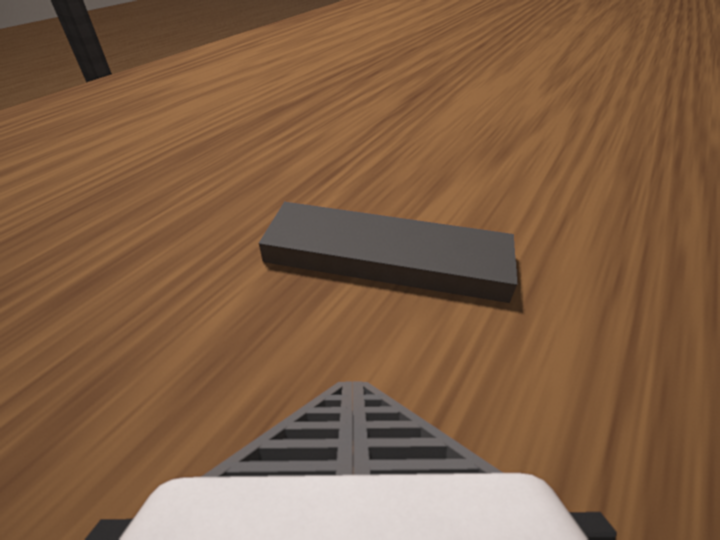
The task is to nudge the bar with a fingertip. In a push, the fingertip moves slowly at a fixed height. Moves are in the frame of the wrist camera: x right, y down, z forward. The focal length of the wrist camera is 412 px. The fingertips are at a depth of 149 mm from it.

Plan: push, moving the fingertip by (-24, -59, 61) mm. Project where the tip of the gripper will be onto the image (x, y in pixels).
(307, 238)

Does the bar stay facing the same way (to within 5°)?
No
